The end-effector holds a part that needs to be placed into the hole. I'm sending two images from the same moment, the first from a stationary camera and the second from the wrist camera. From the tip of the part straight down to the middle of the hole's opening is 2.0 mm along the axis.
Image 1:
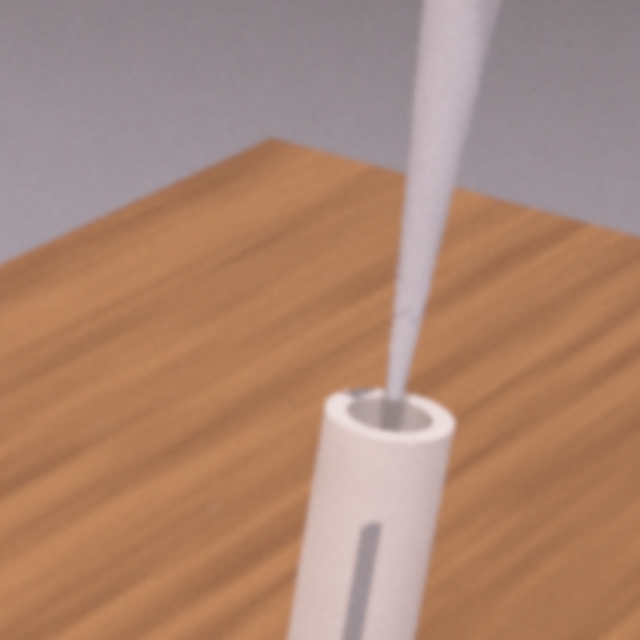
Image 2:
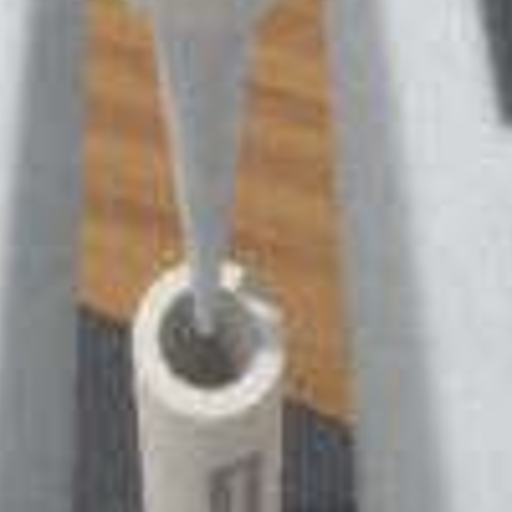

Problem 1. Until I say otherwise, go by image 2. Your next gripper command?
It's lined up and straight, so slide it straight in.
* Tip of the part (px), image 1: (394, 396)
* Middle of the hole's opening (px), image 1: (389, 414)
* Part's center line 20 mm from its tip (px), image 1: (428, 194)
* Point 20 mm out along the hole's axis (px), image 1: (424, 214)
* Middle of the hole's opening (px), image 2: (208, 336)
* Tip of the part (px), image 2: (206, 325)
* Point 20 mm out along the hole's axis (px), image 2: (206, 197)
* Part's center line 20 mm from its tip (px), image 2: (204, 183)
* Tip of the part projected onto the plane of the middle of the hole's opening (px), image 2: (207, 338)
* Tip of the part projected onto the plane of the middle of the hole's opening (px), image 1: (390, 415)
